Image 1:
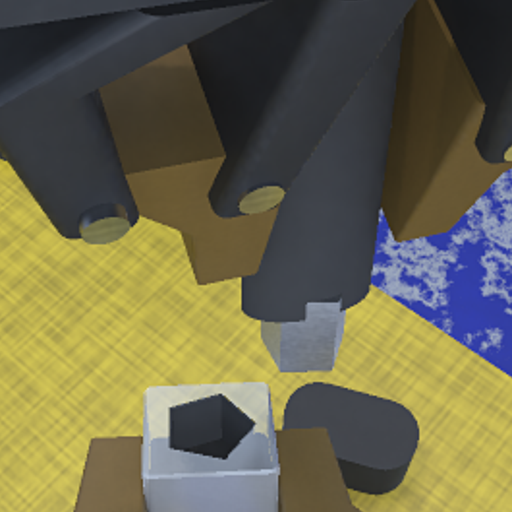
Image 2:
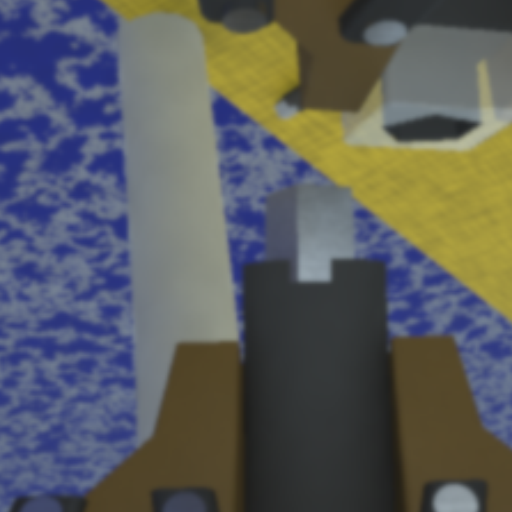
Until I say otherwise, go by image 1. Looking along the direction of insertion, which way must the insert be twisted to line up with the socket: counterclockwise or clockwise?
clockwise

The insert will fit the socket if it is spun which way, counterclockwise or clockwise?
clockwise

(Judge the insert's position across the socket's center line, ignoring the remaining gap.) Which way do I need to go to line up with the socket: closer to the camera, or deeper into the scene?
Closer to the camera.

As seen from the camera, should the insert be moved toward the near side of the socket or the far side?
near

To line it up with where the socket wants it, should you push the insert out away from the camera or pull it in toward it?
Pull in

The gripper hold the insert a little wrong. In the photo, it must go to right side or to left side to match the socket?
Left side
